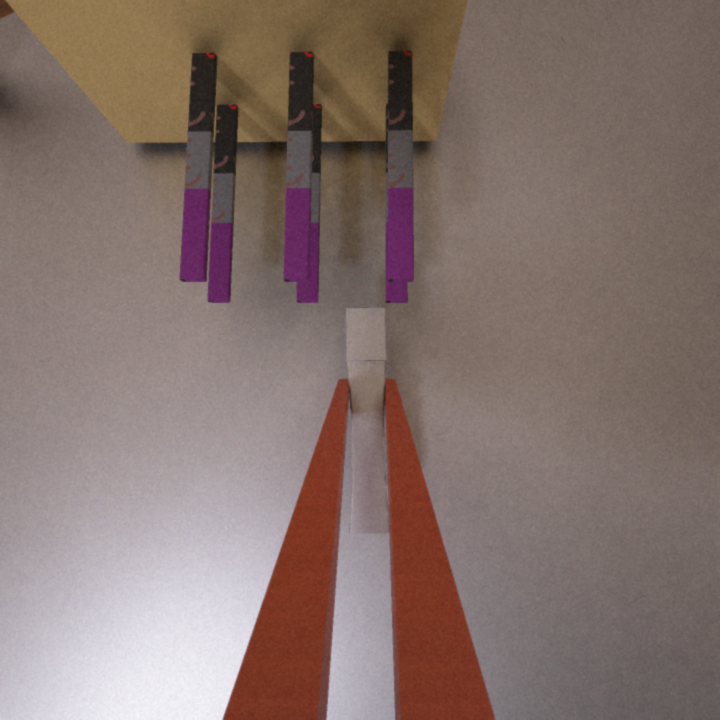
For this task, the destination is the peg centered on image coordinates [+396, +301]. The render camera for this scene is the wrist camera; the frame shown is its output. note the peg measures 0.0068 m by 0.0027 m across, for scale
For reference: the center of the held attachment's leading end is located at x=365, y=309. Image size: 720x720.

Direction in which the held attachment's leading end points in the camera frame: [-0.02, -0.99, 0.13]
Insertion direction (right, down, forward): [0.01, -0.99, 0.13]
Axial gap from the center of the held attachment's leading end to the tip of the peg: 2.2 mm
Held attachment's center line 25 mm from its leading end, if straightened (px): x=365, y=389
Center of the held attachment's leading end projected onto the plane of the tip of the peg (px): x=365, y=303
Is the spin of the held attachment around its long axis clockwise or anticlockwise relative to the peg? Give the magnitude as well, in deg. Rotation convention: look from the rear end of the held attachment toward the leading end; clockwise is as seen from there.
0°
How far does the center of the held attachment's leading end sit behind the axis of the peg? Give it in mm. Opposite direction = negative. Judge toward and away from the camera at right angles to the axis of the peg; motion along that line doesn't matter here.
1.4
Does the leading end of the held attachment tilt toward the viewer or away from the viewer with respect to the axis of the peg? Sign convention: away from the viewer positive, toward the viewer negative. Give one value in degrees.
0
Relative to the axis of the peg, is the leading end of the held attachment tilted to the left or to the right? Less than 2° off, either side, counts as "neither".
neither
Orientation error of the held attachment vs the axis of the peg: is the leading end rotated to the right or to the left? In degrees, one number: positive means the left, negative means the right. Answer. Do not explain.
1
